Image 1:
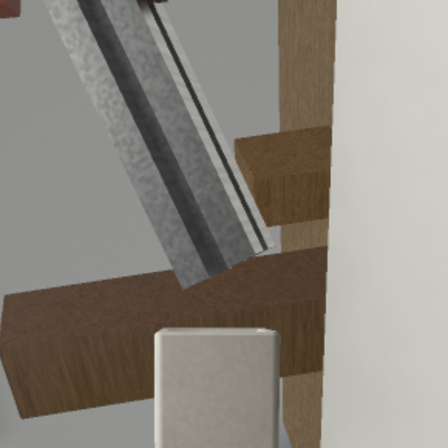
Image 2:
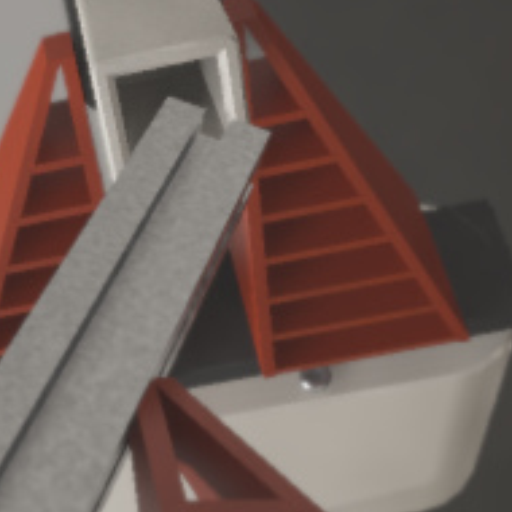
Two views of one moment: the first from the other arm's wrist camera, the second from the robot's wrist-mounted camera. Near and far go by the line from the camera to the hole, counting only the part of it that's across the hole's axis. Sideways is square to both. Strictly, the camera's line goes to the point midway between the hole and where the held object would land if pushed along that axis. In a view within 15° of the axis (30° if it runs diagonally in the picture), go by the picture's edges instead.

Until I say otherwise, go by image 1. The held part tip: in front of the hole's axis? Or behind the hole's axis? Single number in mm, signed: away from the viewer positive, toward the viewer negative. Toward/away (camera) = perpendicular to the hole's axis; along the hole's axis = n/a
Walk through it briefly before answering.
Image 1: tip at (230, 267), hole at (215, 330)
Image 2: tip at (206, 156), hole at (174, 115)
Let g be the gap along the axis, d the offset away from image 1's camera, and s the offset to the right in image 1
s ≈ 1.9 mm
In image 1 it looks 7.8 mm out along the axis: 1.0 g + 0.03 d = 7.8
In image 2 it looks 4.7 mm out along the axis: 0.47 g - 0.87 d + 0.15 s = 4.7
Solving: g = 7.8 mm, d = -0.8 mm
Final answer: -0.8
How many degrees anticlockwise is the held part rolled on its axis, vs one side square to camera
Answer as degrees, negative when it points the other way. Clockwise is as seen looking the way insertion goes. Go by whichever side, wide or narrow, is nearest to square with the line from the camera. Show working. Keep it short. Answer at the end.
Across its tip, its midline runs from (196, 284) to (266, 249)
Square to the camera, that would run from (194, 285) to (267, 249)
So it's rolled about 18° clockwise
Final answer: -18
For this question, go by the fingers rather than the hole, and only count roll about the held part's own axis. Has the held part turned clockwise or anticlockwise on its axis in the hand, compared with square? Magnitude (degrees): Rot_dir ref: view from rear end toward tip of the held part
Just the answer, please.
Clockwise, 8°
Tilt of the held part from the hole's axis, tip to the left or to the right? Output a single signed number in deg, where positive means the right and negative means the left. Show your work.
Tip at (230, 267)
30 mm back along its center line: (122, 40)
If it were straight, that would be at (231, 15)
The difference has a component of 108.7 px to the left
At about 8.31 px/mm, that's 108.7 / 8.31 = 13.1 mm
Its rear end leans asin(13.1 / 30) = 26° that way, so its tip points to the right
Final answer: 26
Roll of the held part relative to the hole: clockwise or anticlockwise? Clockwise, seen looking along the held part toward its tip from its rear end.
Clockwise
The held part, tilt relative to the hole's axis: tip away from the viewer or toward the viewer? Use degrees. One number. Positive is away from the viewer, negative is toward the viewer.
2
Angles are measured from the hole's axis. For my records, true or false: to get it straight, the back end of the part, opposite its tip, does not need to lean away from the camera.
False
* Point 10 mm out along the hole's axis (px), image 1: (215, 249)
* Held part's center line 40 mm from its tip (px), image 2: (47, 445)
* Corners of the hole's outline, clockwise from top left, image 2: (115, 80), (218, 58), (232, 148), (132, 169)
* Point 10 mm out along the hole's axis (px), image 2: (189, 162)
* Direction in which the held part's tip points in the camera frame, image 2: [0.42, -0.54, 0.73]
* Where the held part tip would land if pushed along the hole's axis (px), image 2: (193, 119)
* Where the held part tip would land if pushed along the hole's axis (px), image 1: (230, 330)
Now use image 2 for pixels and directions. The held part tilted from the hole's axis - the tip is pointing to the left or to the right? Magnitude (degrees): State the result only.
Right, 26°
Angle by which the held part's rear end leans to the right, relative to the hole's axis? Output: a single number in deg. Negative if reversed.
-26
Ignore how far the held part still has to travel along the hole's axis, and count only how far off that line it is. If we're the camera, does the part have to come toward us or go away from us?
toward us
